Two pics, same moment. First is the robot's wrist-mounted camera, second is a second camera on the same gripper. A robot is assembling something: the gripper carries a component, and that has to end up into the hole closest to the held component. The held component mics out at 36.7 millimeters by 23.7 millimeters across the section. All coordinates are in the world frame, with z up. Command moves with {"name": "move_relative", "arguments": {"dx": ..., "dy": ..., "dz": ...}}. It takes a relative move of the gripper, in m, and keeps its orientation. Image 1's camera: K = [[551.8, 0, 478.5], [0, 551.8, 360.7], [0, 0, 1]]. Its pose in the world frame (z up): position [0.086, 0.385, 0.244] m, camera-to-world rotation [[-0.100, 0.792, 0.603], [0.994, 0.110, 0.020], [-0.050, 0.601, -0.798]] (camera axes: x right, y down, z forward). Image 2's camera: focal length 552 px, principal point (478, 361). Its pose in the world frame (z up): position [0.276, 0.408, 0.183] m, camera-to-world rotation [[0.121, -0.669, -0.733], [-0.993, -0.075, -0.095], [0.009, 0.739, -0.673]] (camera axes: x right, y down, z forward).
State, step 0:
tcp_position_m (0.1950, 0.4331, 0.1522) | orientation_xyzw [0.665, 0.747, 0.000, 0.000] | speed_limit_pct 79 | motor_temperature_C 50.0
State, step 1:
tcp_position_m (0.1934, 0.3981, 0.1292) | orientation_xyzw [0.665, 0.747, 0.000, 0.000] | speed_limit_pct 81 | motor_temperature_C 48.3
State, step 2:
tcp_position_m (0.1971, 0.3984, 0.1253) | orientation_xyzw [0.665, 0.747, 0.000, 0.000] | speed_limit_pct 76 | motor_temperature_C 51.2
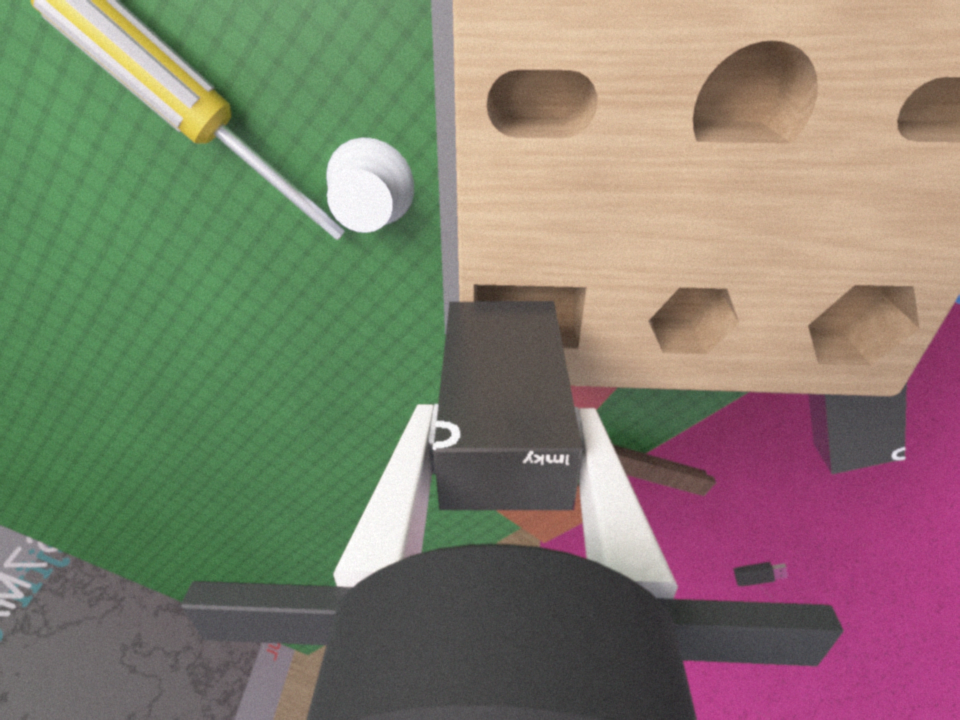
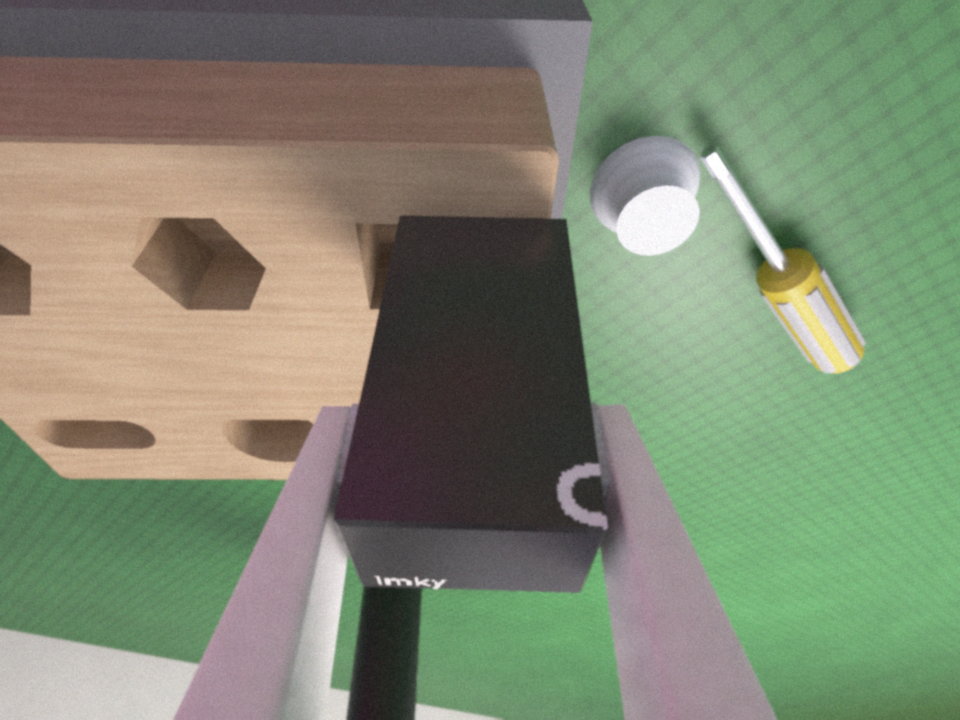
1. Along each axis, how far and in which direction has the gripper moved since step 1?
(0.0037, 0.0003, -0.0039)
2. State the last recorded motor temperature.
51.2 C
